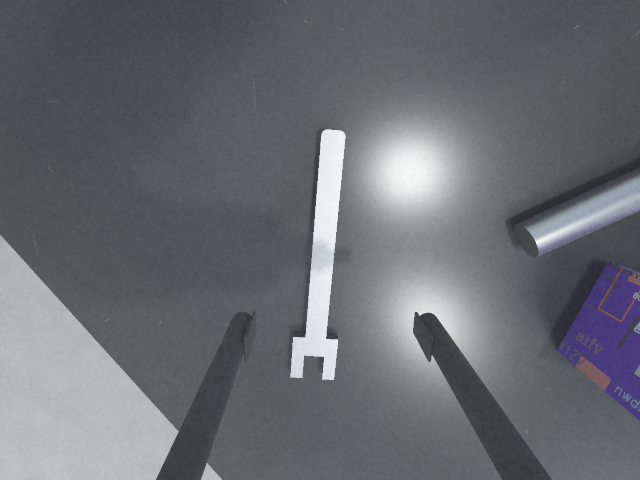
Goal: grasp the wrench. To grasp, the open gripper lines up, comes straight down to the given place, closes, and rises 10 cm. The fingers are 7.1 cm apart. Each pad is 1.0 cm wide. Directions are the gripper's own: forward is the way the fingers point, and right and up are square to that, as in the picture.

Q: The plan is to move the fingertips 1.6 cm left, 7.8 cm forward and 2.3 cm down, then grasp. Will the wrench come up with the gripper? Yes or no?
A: No

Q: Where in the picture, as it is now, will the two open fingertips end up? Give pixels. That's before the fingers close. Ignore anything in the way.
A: [252, 295] and [355, 295]

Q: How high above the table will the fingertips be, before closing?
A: 1.4 cm

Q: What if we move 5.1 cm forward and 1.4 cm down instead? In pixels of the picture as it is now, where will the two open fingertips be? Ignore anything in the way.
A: [270, 300] and [388, 300]

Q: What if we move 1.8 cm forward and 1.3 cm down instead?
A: [262, 326] and [401, 327]
